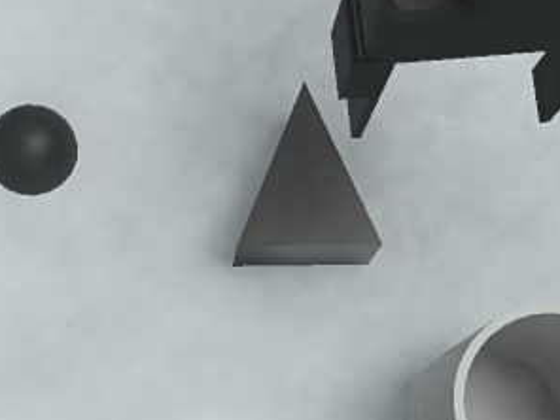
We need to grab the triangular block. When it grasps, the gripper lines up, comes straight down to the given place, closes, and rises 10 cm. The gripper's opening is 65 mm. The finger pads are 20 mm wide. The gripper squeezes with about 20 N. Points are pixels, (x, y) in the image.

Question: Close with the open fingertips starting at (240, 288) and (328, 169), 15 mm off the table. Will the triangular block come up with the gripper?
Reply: No.
